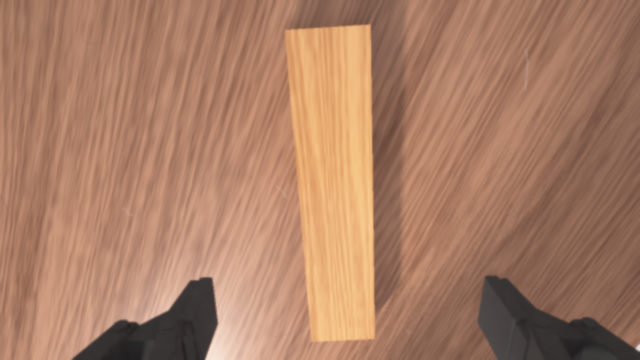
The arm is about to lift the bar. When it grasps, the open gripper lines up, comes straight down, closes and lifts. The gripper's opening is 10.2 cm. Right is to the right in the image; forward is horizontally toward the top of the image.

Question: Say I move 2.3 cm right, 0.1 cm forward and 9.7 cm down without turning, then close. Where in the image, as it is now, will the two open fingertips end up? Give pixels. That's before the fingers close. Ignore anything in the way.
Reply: [292, 200] and [456, 199]

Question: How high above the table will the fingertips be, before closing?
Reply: 0.5 cm

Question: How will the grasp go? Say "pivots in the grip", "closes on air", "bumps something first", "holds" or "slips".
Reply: holds

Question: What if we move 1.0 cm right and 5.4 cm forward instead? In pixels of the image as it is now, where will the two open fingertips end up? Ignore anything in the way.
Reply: [231, 169] and [534, 167]

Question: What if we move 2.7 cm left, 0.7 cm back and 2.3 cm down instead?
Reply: [170, 280] and [398, 279]

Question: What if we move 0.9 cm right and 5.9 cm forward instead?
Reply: [226, 155] and [532, 153]

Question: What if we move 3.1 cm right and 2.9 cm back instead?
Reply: [296, 359] and [544, 358]
